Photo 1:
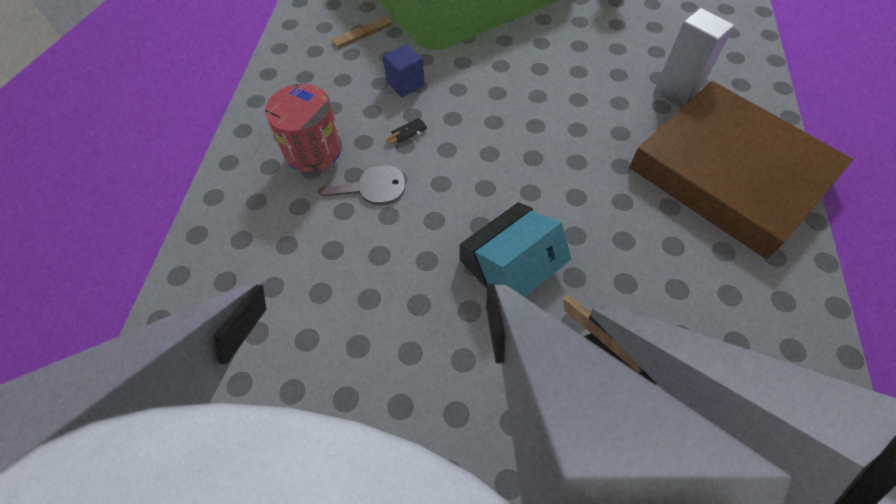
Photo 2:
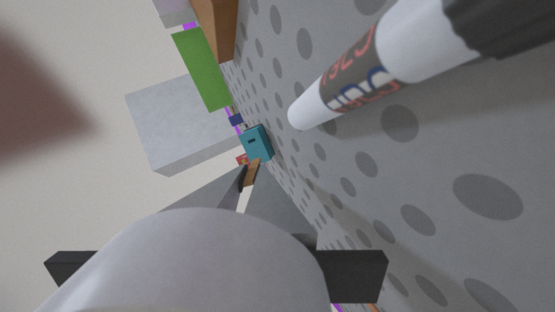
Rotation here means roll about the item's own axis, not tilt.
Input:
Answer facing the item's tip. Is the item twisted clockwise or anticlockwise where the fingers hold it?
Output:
clockwise

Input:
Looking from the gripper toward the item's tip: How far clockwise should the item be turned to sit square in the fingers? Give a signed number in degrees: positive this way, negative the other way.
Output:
18

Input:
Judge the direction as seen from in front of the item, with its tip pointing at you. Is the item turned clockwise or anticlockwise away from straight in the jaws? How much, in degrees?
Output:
clockwise, 18°

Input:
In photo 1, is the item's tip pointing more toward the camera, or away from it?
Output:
away
